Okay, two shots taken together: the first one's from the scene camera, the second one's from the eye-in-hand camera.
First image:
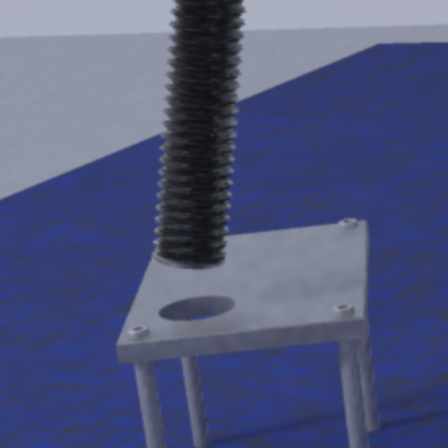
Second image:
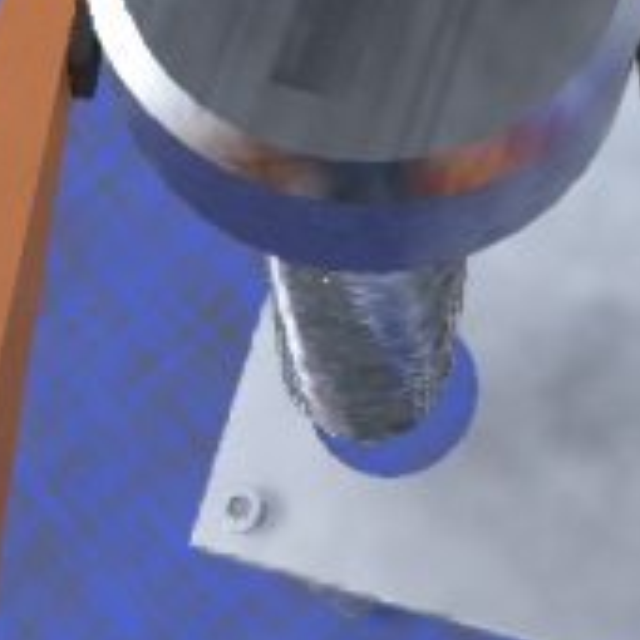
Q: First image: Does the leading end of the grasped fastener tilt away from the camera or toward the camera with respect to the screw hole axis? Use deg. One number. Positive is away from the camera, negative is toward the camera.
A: -0.9
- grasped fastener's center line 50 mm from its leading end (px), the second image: (367, 214)
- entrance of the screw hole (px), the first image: (197, 308)
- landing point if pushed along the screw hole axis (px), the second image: (389, 389)
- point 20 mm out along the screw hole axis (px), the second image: (356, 342)
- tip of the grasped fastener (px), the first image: (189, 260)
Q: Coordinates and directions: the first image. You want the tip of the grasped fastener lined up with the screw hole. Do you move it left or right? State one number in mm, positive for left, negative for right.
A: -0.3
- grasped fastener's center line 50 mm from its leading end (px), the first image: (203, 72)
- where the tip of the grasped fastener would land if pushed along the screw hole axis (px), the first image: (196, 308)
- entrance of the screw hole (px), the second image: (392, 389)
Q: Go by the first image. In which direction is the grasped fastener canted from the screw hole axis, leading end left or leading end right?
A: left
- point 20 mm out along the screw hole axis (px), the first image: (186, 236)
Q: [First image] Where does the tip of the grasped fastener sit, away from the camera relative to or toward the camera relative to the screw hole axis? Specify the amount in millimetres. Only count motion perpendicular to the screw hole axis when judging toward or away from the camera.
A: 0.0 mm
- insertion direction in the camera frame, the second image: [0.24, 0.46, 0.86]
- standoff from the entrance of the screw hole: 13.4 mm
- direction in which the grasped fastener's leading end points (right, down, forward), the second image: [0.02, 0.45, 0.89]
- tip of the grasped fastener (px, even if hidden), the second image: (366, 358)
